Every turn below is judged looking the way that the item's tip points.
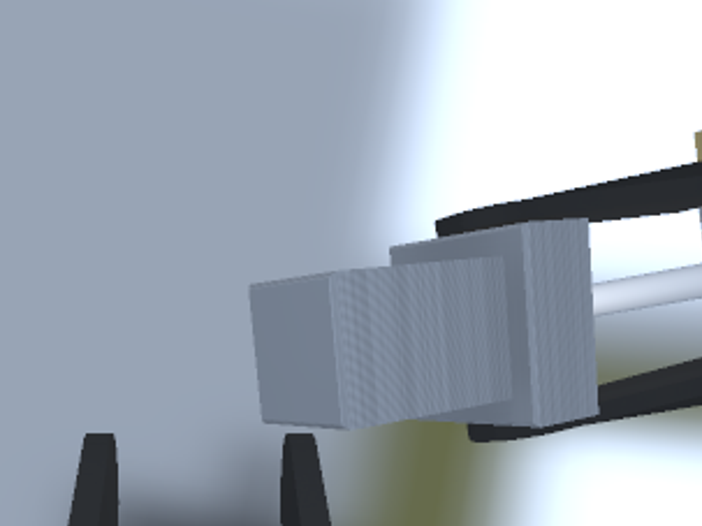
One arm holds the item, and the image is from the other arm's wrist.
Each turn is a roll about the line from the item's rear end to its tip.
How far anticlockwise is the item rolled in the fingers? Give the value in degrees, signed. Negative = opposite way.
5
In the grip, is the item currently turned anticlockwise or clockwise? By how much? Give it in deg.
5° anticlockwise
